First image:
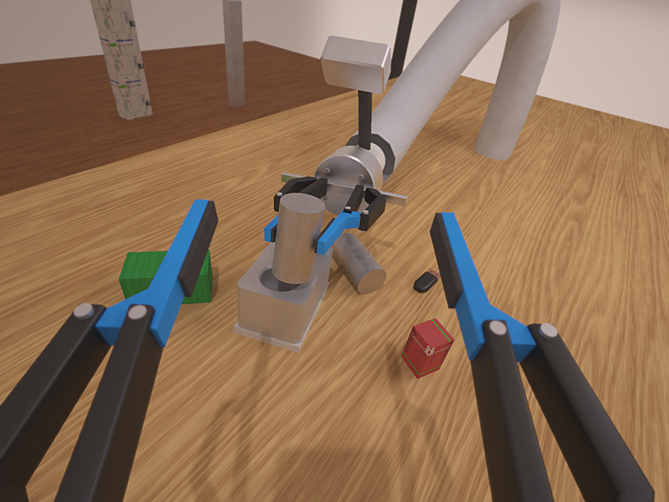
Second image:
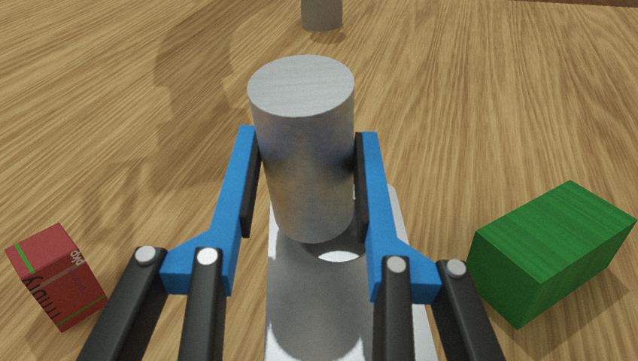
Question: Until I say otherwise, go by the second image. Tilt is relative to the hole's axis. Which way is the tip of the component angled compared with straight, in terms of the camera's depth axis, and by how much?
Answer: Away from the camera, 3°
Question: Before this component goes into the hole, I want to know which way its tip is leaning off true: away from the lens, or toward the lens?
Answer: Away from the lens
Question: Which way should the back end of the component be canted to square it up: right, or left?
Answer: It should be canted right.
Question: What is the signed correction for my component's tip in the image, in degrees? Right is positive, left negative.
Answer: -2°
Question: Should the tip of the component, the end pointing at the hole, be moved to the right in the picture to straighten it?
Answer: No
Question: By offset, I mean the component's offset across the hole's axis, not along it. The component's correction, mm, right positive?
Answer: 9.4 mm
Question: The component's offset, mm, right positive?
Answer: -9.4 mm
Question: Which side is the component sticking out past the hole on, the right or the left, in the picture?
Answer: left
